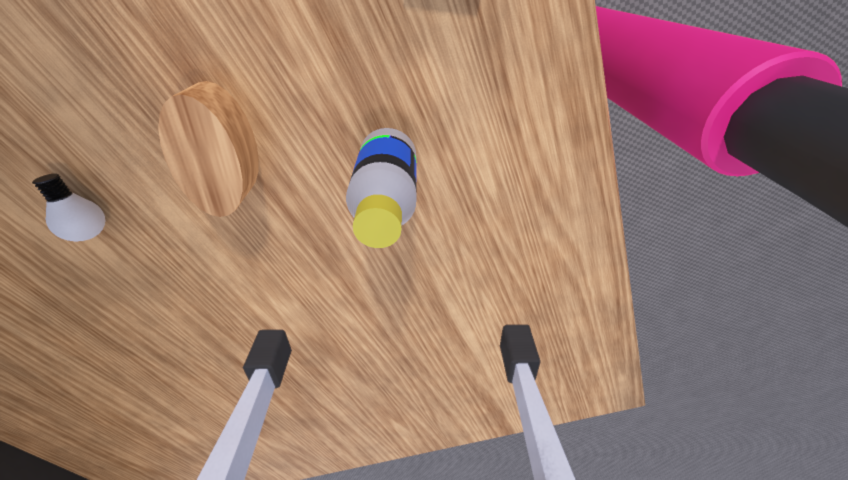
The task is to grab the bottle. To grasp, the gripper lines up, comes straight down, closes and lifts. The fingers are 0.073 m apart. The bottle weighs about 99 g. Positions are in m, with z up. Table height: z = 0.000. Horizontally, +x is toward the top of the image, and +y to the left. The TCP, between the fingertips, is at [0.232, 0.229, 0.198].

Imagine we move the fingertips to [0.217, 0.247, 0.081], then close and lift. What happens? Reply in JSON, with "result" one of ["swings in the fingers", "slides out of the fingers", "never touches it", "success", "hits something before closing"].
{"result": "success"}

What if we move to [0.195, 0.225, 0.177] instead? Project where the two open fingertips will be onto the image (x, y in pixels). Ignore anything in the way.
[328, 356] and [490, 352]

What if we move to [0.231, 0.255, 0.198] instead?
[212, 342] and [424, 338]

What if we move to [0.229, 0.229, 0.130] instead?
[328, 234] and [475, 231]

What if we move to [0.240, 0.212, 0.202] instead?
[331, 332] and [556, 328]

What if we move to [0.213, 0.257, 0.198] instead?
[224, 373] and [419, 369]

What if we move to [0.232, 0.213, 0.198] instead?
[333, 339] and [545, 335]

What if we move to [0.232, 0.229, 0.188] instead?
[296, 317] and [495, 313]
